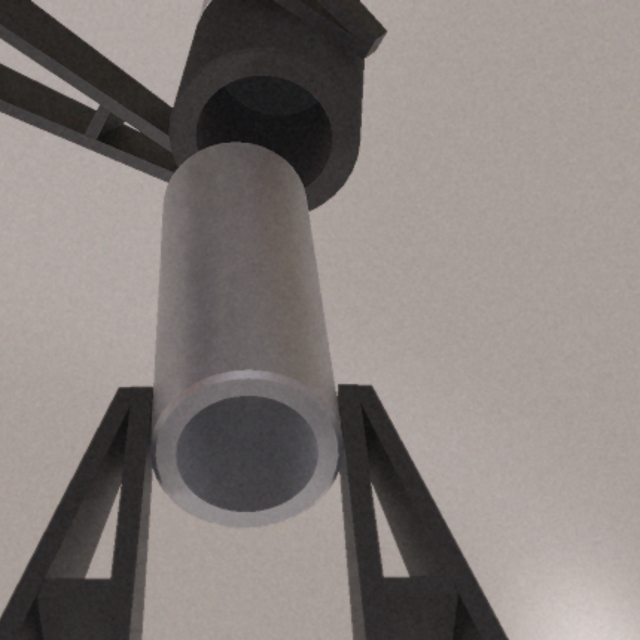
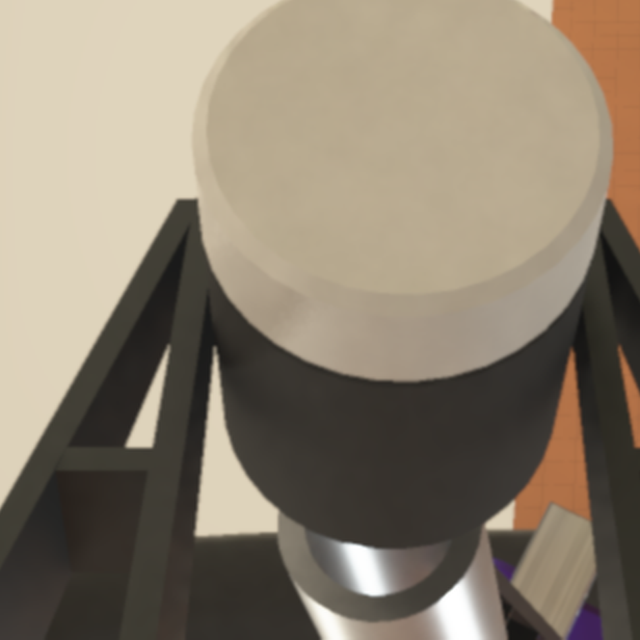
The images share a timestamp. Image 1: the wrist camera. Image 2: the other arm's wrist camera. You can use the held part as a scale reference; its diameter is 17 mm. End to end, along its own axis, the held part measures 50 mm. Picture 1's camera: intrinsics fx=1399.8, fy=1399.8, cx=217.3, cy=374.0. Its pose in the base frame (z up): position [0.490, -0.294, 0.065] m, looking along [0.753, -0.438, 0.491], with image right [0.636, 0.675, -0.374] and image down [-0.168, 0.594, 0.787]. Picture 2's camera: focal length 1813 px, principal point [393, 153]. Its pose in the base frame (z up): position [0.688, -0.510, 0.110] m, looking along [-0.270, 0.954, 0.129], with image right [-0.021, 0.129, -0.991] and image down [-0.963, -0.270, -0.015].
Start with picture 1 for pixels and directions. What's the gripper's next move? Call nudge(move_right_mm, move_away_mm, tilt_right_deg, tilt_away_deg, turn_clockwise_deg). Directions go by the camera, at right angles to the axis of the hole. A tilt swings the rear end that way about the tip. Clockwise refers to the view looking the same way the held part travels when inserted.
nudge(2.0, 0.3, -6, 6, 0)
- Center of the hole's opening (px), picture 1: [263, 138]
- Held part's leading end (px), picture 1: [235, 209]
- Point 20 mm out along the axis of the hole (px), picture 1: [250, 218]
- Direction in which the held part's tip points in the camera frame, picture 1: [-0.01, -0.53, 0.85]
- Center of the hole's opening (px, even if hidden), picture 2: [389, 393]
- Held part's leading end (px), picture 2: [379, 519]
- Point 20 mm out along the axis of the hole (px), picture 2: [383, 502]
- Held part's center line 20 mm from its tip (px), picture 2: [404, 592]
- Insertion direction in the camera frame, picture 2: [0.03, -0.56, -0.83]
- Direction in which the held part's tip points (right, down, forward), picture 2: [-0.11, -0.51, -0.86]
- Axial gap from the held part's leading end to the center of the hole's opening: 19.0 mm
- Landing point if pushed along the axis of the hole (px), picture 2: [384, 417]
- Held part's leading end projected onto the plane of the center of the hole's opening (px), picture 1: [249, 134]
